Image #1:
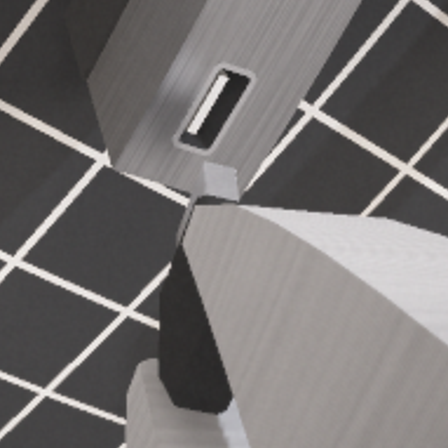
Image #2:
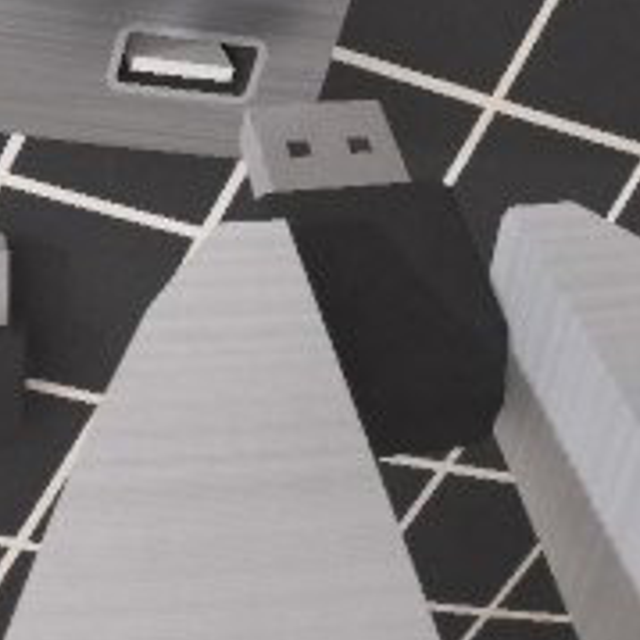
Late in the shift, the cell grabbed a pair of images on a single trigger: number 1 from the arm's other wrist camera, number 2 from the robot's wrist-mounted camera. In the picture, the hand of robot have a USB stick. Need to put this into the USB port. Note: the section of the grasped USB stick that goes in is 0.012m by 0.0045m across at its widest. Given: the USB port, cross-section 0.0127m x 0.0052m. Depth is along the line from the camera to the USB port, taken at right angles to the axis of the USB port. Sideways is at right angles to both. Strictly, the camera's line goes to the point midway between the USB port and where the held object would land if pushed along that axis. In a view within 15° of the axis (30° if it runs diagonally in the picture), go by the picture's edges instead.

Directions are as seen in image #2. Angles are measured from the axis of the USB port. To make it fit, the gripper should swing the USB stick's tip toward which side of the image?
Left

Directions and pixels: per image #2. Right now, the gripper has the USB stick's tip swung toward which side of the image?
Right

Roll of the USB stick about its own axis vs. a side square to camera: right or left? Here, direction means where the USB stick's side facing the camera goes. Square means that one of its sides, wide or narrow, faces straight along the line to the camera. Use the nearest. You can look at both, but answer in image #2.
Right

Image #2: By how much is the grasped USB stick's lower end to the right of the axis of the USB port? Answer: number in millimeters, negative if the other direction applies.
+6.7

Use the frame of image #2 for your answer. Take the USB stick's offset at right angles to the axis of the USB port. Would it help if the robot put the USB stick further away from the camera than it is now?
No

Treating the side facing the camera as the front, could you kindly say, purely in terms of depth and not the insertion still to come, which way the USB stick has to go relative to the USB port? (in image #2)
Toward the front

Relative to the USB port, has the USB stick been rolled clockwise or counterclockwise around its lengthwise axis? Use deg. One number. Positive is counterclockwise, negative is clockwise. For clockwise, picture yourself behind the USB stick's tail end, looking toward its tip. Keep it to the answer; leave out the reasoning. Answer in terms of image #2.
+11

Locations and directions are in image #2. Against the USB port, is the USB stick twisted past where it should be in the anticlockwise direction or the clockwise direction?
anticlockwise

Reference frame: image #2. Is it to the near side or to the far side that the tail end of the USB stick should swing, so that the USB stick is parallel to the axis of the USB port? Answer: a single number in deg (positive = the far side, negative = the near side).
-10

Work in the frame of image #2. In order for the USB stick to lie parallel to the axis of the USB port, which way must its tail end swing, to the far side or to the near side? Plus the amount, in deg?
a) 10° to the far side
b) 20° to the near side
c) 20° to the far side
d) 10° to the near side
d

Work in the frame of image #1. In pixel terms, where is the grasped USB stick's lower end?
[205, 201]

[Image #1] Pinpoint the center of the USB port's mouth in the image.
[214, 110]

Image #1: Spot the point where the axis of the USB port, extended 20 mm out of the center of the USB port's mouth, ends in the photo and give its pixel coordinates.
[255, 198]

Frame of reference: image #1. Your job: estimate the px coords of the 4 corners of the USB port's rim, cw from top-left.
[220, 67], [252, 78], [208, 151], [177, 141]

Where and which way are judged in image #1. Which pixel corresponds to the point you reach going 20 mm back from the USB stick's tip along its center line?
[212, 293]

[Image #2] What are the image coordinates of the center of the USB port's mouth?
[187, 64]

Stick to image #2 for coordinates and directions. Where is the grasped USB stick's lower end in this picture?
[308, 120]

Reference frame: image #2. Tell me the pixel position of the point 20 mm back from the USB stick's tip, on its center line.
[368, 293]

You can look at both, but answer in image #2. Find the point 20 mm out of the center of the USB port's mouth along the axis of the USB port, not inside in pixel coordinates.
[249, 182]

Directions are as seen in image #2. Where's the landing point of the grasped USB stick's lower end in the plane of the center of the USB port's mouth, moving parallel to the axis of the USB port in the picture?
[275, 68]

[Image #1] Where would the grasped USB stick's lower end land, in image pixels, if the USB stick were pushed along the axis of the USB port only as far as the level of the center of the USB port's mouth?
[189, 159]
